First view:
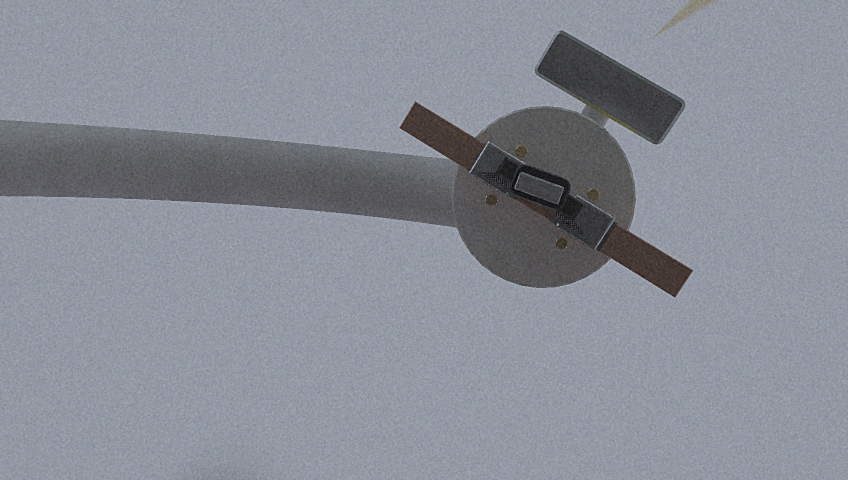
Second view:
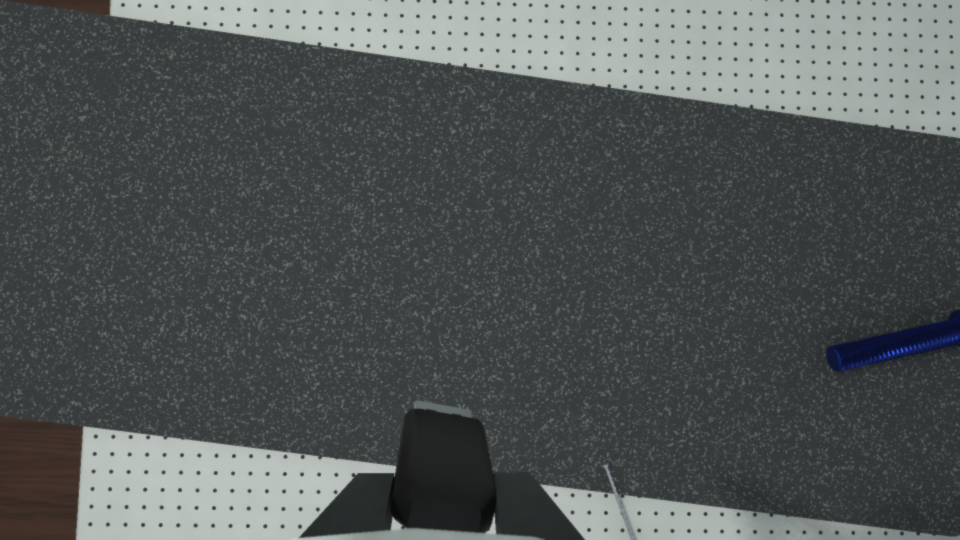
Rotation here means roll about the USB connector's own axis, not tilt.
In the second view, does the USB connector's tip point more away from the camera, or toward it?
Away

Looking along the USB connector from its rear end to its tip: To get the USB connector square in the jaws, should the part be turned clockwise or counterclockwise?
Counterclockwise

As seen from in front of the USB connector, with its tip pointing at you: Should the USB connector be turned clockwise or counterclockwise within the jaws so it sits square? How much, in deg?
Clockwise, 11°

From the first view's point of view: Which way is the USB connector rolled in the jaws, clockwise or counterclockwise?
Counterclockwise
